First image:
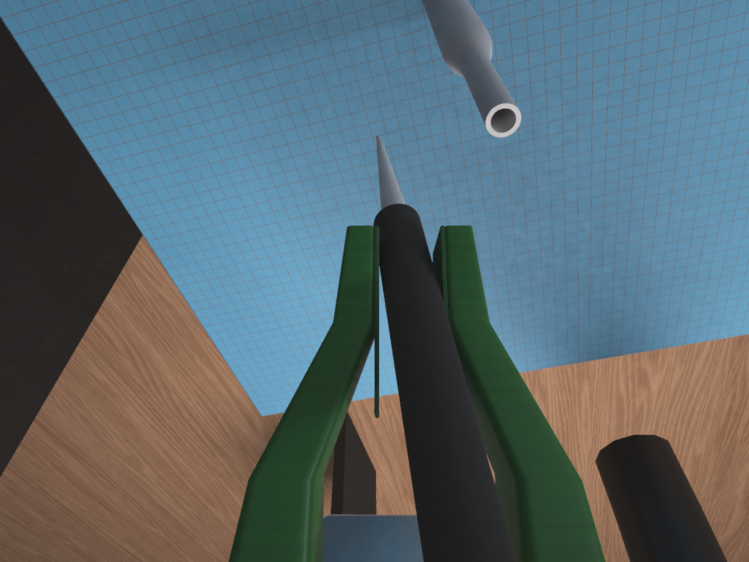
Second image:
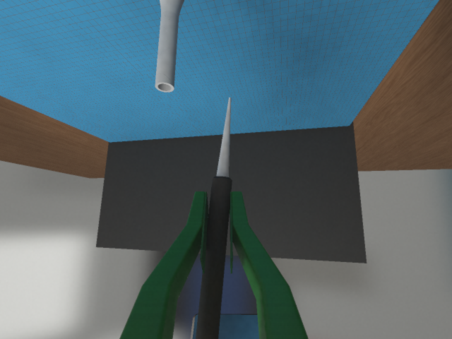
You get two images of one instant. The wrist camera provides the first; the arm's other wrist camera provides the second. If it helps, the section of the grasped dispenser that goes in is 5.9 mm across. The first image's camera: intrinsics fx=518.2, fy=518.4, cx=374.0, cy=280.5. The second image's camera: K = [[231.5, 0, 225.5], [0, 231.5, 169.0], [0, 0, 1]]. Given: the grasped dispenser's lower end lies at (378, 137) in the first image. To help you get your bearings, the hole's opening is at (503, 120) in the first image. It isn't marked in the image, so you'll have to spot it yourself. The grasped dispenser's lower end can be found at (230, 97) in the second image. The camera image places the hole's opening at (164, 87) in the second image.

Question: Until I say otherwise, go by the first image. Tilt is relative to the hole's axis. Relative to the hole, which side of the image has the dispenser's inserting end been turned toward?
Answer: Left
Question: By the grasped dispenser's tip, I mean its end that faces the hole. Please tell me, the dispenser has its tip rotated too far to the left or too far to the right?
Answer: Too far to the left.
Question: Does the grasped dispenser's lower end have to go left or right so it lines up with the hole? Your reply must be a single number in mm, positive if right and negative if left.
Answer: 32.8
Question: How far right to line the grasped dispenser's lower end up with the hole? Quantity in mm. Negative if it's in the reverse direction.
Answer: 32.8
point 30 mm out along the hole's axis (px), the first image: (529, 173)
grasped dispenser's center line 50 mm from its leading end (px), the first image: (401, 246)
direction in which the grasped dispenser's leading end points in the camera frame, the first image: [-0.08, -0.63, 0.77]
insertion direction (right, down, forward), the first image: [-0.01, -0.64, 0.77]
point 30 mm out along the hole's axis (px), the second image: (160, 142)
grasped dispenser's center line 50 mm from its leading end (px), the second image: (220, 196)
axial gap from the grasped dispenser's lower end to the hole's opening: 6.1 mm
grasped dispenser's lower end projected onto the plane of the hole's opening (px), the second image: (230, 86)
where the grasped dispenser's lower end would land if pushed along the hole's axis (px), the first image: (377, 127)
